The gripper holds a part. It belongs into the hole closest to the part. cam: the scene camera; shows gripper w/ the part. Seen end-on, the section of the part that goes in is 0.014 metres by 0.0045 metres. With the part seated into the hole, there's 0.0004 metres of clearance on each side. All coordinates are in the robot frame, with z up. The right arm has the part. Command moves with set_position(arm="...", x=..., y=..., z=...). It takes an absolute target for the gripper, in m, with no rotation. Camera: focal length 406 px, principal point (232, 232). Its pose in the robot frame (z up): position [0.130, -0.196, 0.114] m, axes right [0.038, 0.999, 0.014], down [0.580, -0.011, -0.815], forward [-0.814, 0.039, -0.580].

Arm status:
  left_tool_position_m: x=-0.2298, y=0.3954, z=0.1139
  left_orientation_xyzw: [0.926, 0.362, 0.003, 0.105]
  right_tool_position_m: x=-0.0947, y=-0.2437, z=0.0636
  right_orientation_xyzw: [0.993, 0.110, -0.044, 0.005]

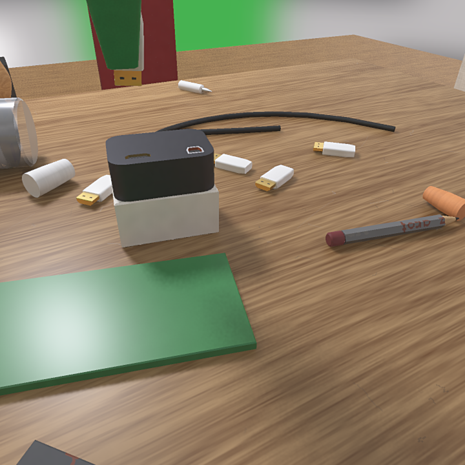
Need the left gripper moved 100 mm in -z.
set_position(arm="left", x=-0.2298, y=0.3954, z=0.0139)
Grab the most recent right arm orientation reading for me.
[0.993, 0.110, -0.044, 0.005]
